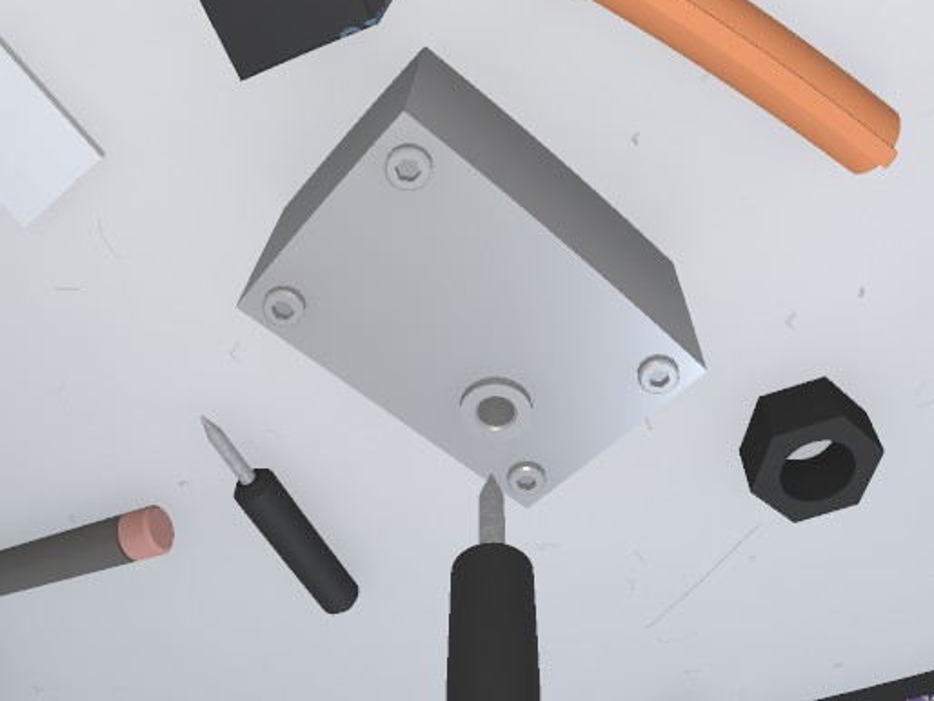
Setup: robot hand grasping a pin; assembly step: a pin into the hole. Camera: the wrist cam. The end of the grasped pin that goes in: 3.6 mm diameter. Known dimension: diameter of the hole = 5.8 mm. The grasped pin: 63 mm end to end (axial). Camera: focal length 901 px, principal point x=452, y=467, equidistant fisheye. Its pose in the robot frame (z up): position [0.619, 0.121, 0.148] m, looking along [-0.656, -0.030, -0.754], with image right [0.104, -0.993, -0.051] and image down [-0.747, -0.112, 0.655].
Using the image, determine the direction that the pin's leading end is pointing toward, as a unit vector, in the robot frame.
[-0.09, 0.01, -1.00]
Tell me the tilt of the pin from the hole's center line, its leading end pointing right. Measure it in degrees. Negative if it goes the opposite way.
-1
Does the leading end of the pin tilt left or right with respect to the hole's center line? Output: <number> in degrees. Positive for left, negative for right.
1
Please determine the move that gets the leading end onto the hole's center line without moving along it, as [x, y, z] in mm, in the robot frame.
[1.5, -0.3, 0.0]
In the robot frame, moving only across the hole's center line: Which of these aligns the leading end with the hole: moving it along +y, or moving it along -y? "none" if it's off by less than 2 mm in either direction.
none
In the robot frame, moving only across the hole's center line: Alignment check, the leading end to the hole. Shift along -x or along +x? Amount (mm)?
2 mm +x
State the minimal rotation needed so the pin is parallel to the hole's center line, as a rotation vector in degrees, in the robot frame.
[-1, -5, 0]
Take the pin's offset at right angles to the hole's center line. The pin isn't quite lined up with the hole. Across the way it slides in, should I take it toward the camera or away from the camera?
toward
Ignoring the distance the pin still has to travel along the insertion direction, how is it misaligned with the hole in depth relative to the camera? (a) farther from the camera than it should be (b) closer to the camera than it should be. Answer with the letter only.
a
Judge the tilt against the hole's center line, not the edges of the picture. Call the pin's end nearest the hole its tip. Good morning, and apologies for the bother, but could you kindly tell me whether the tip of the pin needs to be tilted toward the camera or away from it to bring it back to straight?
Toward
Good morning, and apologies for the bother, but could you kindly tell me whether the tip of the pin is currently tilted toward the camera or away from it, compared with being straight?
Away
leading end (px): x=491, y=475
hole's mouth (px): x=495, y=413
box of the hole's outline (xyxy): [477, 398, 514, 428]
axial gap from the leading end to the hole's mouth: 13 mm
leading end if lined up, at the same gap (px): x=494, y=467
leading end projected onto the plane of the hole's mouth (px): x=492, y=421
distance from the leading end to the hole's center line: 2 mm
